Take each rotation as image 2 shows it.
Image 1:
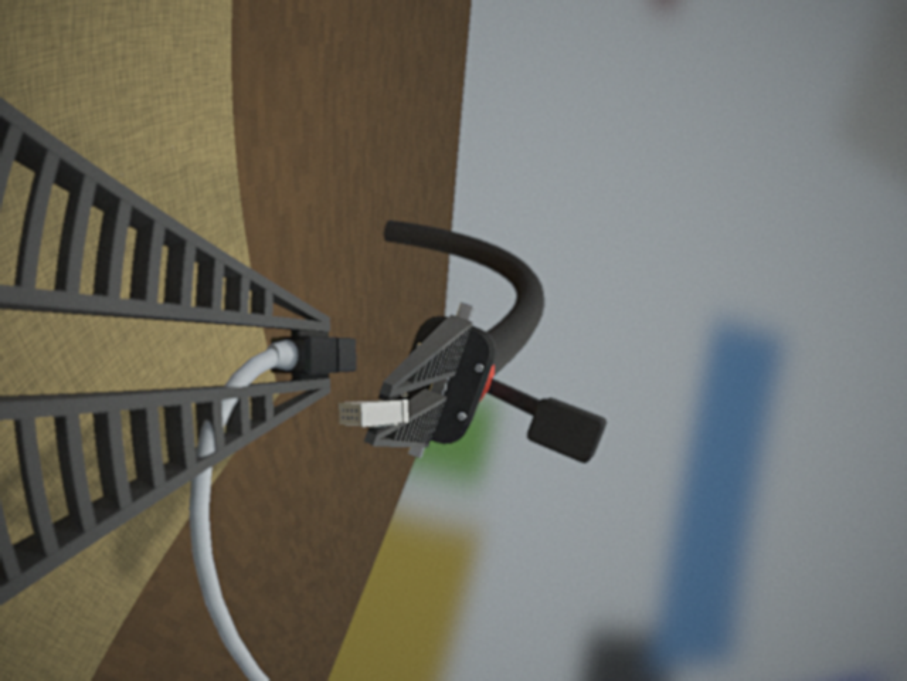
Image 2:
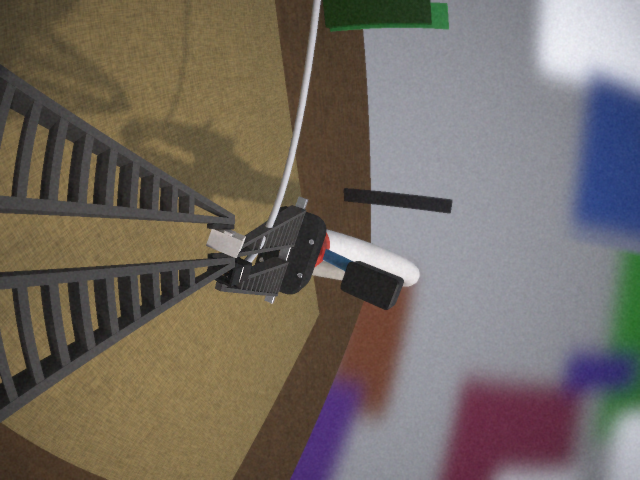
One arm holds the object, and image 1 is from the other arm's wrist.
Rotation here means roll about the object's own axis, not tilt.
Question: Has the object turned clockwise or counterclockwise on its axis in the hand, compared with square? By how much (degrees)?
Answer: Clockwise, 22 degrees
